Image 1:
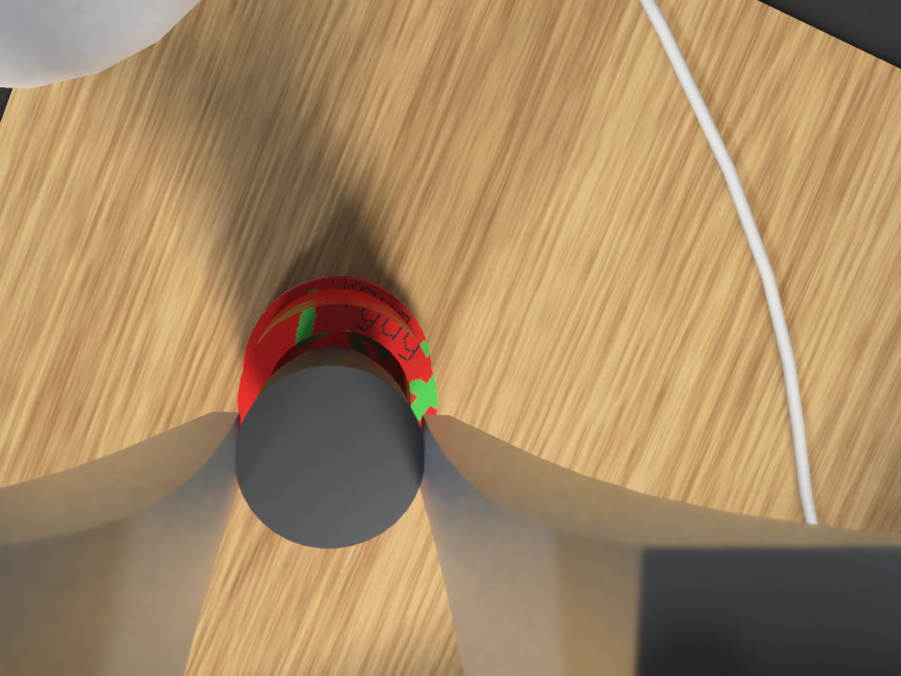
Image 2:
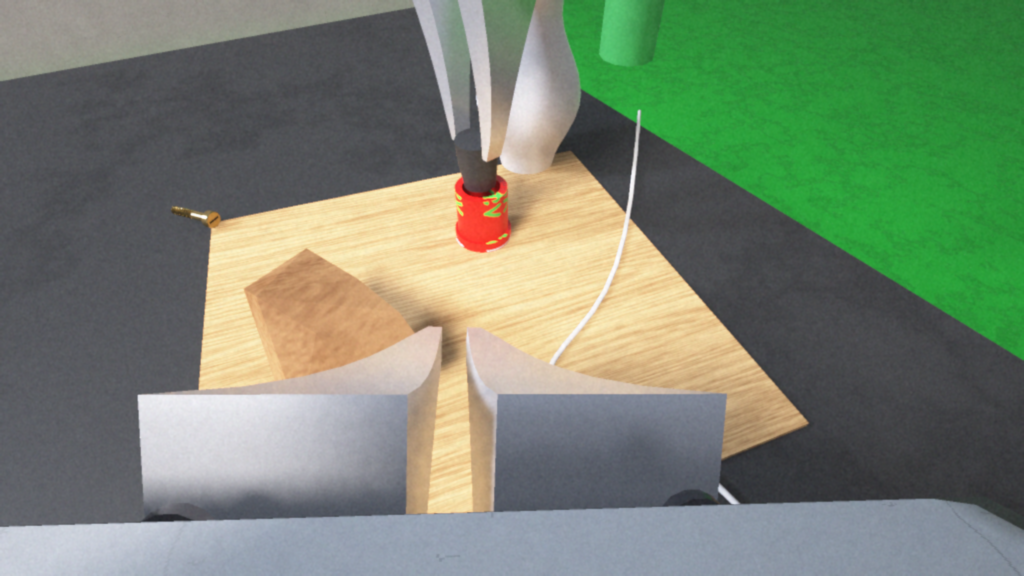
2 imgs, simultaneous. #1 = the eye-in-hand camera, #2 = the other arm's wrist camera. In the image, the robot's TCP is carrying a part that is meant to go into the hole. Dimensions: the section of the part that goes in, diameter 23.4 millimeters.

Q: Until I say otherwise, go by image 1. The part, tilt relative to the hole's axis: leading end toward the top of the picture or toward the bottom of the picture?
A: up
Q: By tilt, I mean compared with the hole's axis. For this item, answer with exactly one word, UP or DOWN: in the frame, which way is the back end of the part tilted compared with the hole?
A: DOWN
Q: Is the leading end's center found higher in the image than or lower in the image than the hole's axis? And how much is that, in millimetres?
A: higher, 0.1 mm
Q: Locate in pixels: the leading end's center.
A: (332, 405)
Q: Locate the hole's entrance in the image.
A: (338, 403)
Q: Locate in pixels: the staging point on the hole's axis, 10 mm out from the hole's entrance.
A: (338, 415)
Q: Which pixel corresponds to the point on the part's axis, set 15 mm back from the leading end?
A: (331, 429)
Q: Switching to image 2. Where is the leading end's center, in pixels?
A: (479, 182)
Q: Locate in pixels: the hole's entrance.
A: (481, 186)
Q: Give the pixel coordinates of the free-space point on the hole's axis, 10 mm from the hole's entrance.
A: (480, 172)
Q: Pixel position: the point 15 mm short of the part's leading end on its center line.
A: (478, 161)
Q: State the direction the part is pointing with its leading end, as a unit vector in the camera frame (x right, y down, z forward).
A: [0.02, 0.68, 0.74]
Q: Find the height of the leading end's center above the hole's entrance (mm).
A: 1.9 mm
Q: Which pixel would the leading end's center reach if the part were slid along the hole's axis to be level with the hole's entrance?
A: (480, 185)
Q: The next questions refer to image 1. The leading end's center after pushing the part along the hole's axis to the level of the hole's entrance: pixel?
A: (332, 402)
